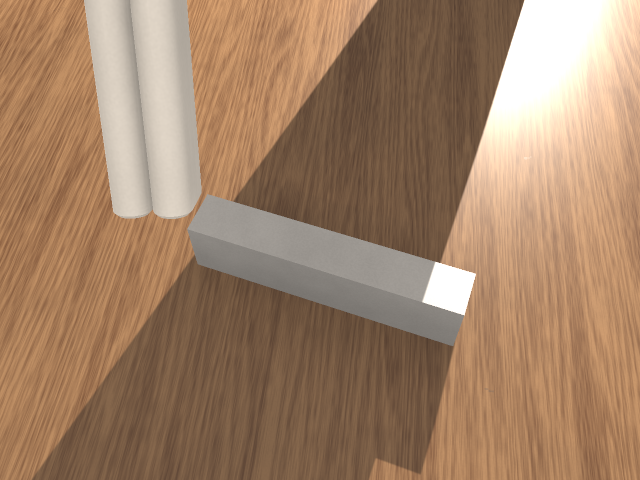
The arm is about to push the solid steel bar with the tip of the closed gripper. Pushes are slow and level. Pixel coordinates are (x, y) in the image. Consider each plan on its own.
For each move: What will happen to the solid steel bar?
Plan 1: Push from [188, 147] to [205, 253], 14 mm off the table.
It slides, and turns counterclockwise by about 15° (seen from above).
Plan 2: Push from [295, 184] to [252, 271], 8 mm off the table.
It slides, and turns counterclockwise by about 25° (seen from above).
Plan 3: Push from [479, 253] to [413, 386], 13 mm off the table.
It slides, and turns clockwise by about 40° (seen from above).
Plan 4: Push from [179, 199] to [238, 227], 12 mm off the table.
It slides along with almost no turn.
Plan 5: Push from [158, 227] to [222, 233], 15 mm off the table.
It slides along with almost no turn.
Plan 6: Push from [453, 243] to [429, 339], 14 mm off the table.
It slides, and turns clockwise by about 30° (seen from above).
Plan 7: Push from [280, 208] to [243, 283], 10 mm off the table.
It slides, and turns counterclockwise by about 30° (seen from above).
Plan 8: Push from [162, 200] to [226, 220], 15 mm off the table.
It slides along with almost no turn.
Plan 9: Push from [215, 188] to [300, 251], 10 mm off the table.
It slides, and turns counterclockwise by about 15° (seen from above).
